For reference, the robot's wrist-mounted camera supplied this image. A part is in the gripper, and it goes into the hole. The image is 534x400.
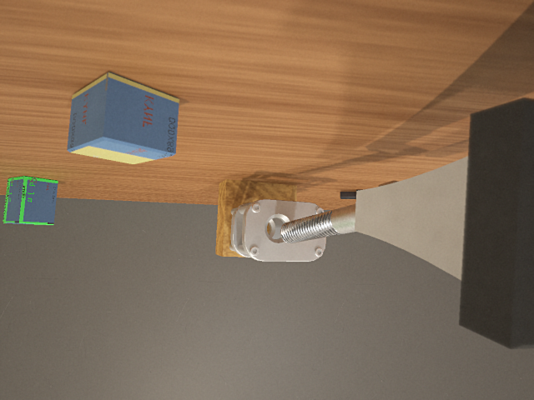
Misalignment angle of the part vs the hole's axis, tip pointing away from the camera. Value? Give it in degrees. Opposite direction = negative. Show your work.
Tip at (288, 232)
30 mm back along its center line: (326, 224)
If it were straight, that would be at (314, 233)
The difference has a component of 13.2 px further from the camera
At about 1.89 px/mm, that's 13.2 / 1.89 = 7.0 mm
Its rear end leans asin(7.0 / 30) = 13° that way, so its tip points nearer to the camera
Final answer: -13

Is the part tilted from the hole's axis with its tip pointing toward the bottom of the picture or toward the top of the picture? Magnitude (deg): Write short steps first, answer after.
Tip at (288, 232)
30 mm back along its center line: (326, 224)
If it were straight, that would be at (314, 233)
The difference has a component of 9.6 px toward the top of the picture
At about 2.15 px/mm, that's 9.6 / 2.15 = 4.5 mm
Its rear end leans asin(4.5 / 30) = 9° that way, so its tip points toward the bottom of the picture
Final answer: 9° down

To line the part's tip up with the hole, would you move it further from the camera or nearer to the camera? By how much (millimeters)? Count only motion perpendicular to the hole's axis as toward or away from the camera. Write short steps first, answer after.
Tip at (288, 232), hole at (278, 228)
Gap along the axis ≈ 6.2 mm
Pushed straight in, it lands at (284, 232)
Its miss has a component of 5.7 px further from the camera
Scale that way ≈ 1.65 px/mm
Offset = 5.7 / 1.65 = 3.5 mm
Final answer: 3.5 mm nearer

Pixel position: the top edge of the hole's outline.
(278, 217)

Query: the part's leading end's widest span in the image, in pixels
21

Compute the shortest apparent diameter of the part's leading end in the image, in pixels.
16

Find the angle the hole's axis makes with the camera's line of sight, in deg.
22

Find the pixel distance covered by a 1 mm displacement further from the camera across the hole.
1.7

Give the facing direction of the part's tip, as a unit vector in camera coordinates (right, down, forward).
[-0.56, 0.21, 0.80]
